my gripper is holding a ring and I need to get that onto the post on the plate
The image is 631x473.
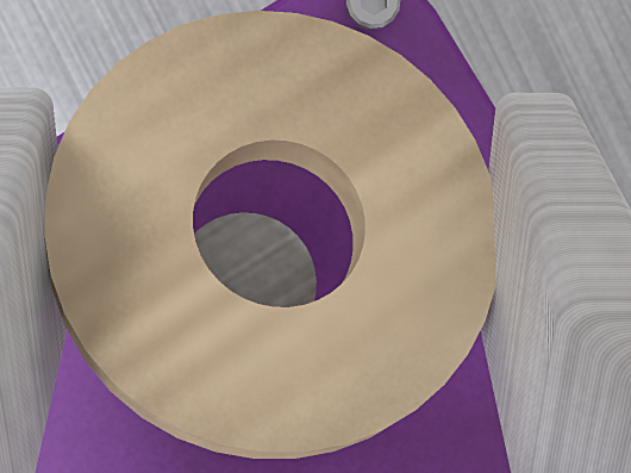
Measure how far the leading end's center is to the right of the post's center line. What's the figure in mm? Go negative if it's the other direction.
2.0
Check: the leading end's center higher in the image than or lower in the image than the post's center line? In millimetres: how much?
3.8 mm higher
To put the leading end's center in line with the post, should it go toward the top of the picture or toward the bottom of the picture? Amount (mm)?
3.8 mm down
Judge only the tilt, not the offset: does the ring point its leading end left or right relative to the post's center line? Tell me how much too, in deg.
7 degrees left
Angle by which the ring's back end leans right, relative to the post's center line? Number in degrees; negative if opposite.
7
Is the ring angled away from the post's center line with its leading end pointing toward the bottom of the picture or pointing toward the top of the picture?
Down
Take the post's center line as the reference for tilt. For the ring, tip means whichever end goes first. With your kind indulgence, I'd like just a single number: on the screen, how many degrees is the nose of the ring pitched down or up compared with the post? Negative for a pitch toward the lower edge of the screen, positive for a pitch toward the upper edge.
-16°
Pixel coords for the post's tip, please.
(245,284)
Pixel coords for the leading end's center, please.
(271,238)
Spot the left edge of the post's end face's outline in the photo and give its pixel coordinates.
(173,284)
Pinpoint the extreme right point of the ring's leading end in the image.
(482,245)
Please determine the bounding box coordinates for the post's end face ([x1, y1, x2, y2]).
[173, 213, 316, 355]
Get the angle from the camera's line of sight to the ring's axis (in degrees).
18
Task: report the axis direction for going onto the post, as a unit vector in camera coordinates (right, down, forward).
[-0.08, -0.03, 1.00]
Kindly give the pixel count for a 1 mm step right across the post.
11.7
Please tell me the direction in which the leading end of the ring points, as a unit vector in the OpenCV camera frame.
[-0.19, 0.24, 0.95]
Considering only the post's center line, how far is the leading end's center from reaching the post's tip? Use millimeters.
Can't tell exactly from nearly end-on: roughly 4 to 16 mm. A side view would help.
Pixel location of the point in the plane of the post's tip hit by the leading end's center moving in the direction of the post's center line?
(267,239)
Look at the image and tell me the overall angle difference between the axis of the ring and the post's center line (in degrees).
17
